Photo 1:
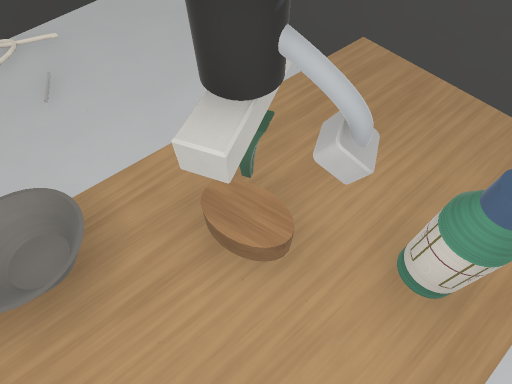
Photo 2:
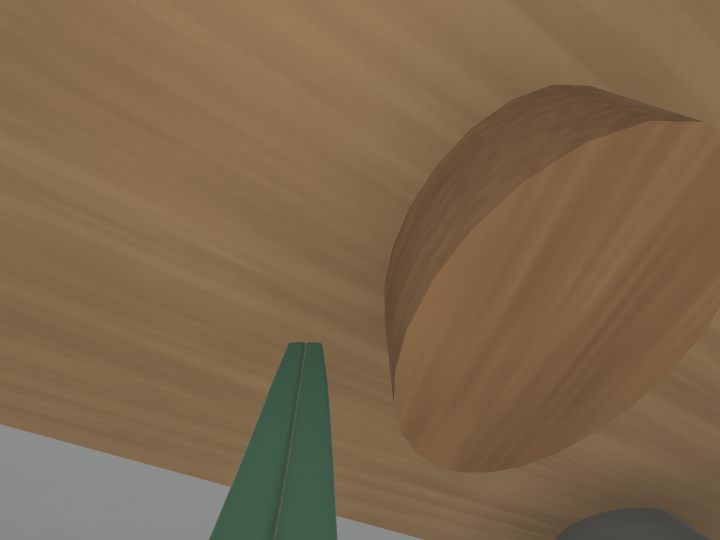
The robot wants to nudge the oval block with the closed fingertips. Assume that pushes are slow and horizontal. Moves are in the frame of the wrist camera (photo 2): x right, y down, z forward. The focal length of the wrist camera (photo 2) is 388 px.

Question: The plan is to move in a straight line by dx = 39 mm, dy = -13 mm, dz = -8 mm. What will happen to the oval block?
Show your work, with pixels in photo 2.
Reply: The push goes from (306, 353) to (479, 303).
In photo 2, it goes mostly right.
The center of mass is at (517, 303). Projected to the push's height, it's at (514, 298).
The push's line passes through the center of mass.
Pushing right, through the center of mass, slides it with almost no turn.
Answer: It slides along with almost no turn.
